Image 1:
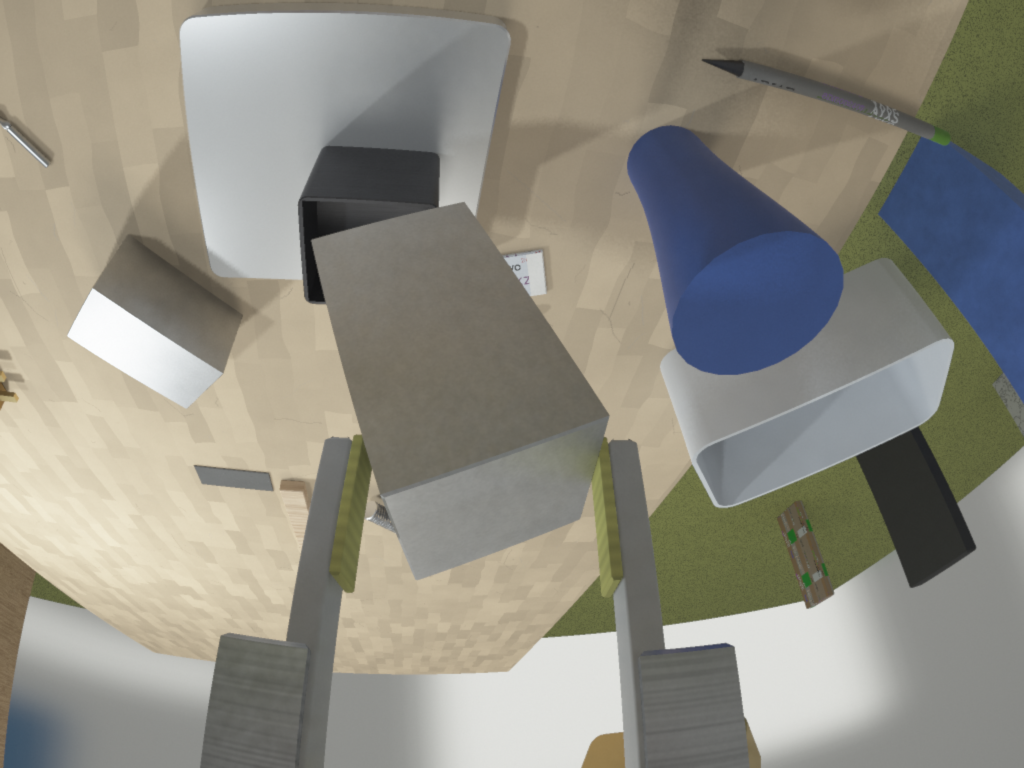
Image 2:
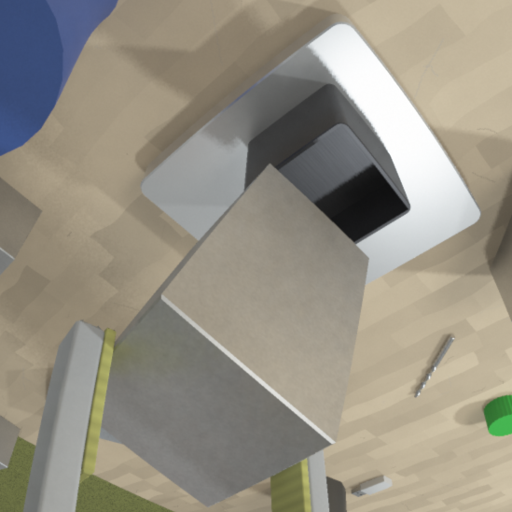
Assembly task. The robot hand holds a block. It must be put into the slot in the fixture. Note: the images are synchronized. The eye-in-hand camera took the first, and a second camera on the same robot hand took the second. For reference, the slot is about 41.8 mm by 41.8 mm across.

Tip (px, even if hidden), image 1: [397, 279]
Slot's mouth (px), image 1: [366, 257]
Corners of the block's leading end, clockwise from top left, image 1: [313, 240], [462, 202], [467, 312], [343, 348]
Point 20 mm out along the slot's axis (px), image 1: [359, 295]
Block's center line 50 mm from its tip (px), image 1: [457, 415]
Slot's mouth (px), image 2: [329, 200]
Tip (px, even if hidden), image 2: [276, 252]
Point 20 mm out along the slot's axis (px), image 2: [334, 234]
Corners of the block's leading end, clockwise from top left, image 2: [270, 165], [367, 257], [281, 326], [193, 248]
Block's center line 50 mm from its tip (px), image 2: [226, 348]
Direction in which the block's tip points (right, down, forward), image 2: [0.31, -0.55, 0.78]
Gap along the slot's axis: 29.1 mm
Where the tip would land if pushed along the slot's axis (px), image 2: [276, 201]
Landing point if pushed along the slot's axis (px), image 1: [403, 222]
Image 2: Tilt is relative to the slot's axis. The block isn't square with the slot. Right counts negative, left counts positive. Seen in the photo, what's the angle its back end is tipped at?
12°
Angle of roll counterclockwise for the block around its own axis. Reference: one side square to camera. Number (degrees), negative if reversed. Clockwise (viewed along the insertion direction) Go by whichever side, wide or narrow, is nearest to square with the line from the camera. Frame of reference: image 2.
-17
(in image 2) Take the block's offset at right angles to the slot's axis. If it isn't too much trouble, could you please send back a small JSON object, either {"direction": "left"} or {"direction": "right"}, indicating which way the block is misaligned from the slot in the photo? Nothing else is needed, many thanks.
{"direction": "left"}
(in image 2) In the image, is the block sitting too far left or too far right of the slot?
Left
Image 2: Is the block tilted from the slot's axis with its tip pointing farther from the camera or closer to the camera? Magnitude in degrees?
Farther, 13°
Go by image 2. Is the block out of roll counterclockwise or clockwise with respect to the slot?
Counterclockwise
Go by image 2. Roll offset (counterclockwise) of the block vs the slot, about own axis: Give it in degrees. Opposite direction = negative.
10
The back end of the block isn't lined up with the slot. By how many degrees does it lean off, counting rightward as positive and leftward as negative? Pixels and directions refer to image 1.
+17°
